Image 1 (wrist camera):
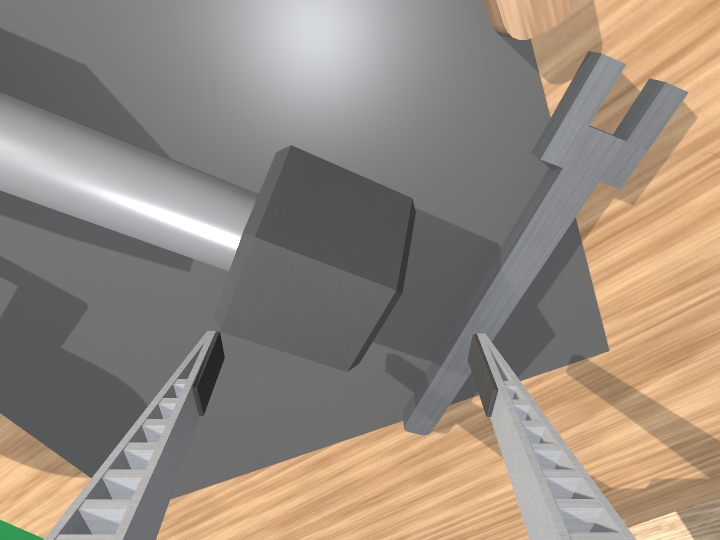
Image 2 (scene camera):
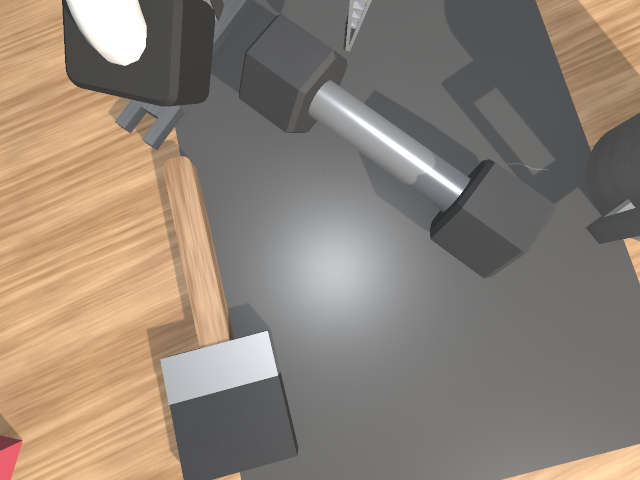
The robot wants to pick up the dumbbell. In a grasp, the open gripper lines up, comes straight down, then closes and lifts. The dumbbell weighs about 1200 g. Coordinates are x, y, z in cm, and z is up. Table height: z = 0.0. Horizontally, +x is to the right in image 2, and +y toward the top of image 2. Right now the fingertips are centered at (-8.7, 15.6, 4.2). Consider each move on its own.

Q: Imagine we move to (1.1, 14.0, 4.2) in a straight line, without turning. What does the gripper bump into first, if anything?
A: The dumbbell

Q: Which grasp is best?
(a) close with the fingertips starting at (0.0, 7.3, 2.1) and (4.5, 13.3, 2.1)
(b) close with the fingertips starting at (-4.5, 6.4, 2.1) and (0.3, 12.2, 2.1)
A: (b)

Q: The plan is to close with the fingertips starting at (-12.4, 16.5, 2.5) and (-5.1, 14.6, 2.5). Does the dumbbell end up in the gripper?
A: No.

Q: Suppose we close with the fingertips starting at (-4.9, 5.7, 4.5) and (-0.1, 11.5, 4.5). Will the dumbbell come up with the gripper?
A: No

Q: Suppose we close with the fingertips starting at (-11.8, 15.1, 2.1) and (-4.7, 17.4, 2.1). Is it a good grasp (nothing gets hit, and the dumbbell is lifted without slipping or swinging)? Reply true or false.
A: false

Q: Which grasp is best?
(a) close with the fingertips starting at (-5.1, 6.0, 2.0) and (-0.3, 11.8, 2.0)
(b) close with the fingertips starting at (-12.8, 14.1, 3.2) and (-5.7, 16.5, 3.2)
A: (a)

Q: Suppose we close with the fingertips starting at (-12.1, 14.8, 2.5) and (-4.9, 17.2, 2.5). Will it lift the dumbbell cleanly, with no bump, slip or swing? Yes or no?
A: No

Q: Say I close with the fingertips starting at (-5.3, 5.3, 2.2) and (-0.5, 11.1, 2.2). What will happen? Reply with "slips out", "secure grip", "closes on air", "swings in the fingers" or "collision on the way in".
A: secure grip
